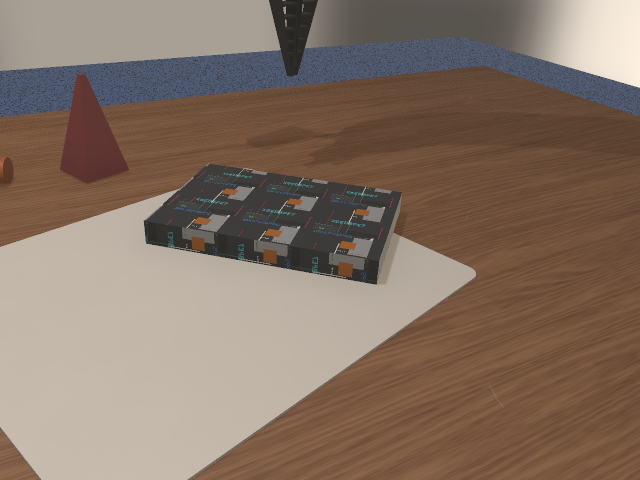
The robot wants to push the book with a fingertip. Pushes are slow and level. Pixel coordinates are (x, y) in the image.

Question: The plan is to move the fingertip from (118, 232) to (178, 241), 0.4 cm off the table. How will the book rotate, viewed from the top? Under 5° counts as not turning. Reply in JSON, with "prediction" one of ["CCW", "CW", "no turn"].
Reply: {"prediction": "CCW"}
